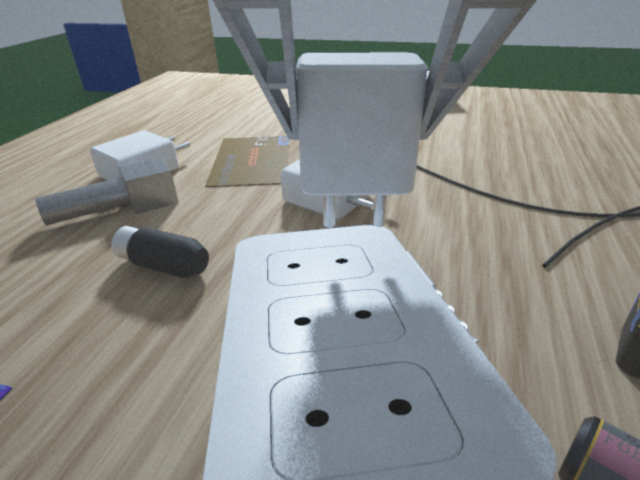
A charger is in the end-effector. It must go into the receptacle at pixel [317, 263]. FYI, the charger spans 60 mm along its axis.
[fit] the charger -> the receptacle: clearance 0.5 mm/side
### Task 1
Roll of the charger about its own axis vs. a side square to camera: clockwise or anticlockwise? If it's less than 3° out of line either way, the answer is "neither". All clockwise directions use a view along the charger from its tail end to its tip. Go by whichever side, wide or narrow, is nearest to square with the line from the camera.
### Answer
Anticlockwise
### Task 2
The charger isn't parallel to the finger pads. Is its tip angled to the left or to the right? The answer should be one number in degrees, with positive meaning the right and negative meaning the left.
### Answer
0
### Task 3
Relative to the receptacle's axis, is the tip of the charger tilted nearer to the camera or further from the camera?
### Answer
Further
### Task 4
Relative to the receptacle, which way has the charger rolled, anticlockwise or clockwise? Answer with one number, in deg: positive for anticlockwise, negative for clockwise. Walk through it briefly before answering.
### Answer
Across its tip, its midline runs from x=323, y=225 to x=384, y=225
Matched to the receptacle, that would run from x=324, y=227 to x=383, y=223
So it's rolled about 7° clockwise
Final answer: -7
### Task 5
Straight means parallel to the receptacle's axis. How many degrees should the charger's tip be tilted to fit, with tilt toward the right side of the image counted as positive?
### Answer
3°
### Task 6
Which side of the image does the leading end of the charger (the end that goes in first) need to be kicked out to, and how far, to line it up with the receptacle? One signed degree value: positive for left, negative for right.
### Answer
-3°
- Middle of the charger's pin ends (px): x=354, y=225
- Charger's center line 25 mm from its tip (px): x=356, y=163
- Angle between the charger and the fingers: 35°
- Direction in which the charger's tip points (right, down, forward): [0.00, 0.84, 0.54]
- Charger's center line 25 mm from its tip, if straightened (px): x=352, y=160
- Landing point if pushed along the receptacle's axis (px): x=355, y=260
